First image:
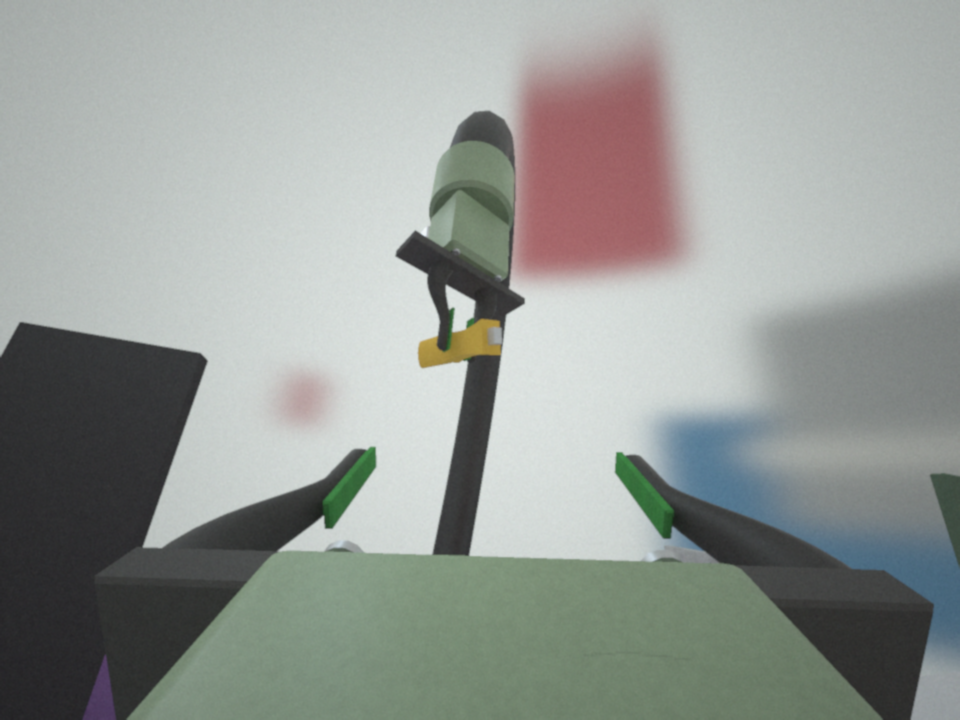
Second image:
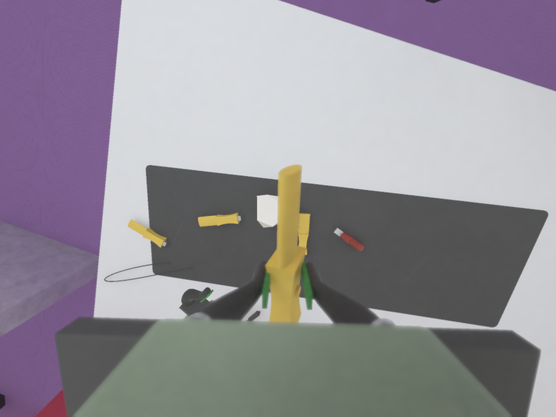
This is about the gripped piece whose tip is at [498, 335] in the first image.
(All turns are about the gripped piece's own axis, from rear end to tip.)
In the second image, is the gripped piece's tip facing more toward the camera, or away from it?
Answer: away
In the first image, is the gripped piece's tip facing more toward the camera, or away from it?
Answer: toward
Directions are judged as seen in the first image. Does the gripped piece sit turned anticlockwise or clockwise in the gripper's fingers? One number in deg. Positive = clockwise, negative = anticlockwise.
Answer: -19
